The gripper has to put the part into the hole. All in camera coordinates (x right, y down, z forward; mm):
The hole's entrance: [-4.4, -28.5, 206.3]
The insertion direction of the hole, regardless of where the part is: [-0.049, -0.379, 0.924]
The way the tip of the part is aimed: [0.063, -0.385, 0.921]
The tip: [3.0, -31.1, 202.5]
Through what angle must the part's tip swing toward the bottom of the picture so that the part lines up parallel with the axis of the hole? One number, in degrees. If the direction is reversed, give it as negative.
0
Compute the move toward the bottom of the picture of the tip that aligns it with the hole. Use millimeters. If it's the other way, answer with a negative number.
3.8
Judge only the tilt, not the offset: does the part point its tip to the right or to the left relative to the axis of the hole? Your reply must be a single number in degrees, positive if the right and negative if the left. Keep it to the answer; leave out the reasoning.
6
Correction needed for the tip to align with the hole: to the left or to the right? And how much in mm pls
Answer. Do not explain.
7.2 mm left
